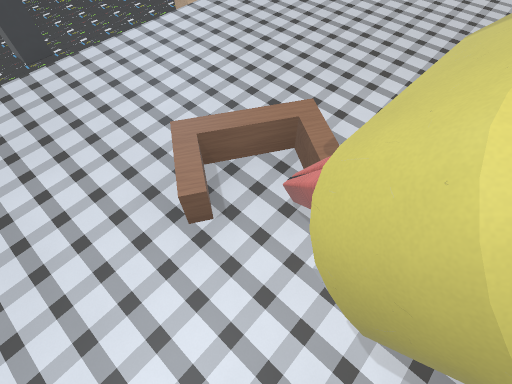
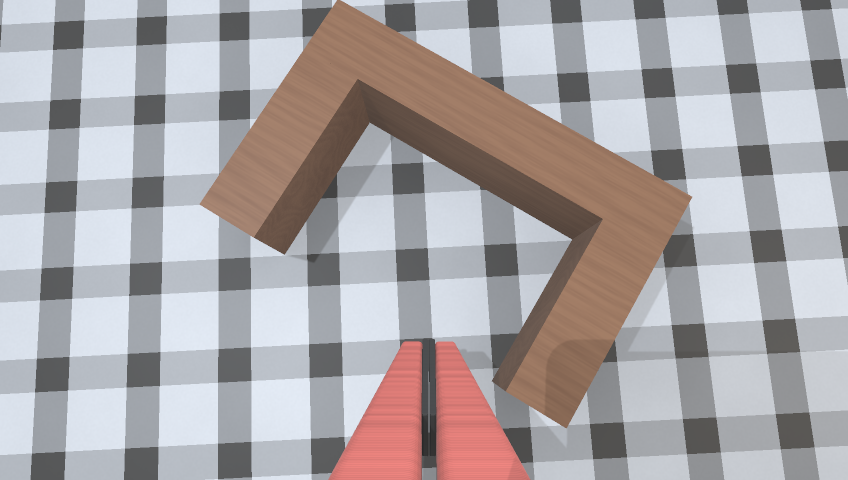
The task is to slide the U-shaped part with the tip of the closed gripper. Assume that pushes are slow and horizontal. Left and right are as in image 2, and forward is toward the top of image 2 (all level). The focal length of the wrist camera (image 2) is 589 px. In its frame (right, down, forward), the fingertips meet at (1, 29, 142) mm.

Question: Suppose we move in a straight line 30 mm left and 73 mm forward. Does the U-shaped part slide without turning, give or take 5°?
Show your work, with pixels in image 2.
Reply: The push goes from (428, 358) to (314, 74).
In image 2, it goes mostly up.
The center of mass is at (459, 187). Projected to the push's height, it's at (460, 181).
The push's line passes left of the center of mass.
Pushing up, left of the center of mass, turns it clockwise.
Answer: No

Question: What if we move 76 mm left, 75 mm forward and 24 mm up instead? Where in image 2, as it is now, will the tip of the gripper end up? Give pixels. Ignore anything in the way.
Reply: (87, 21)
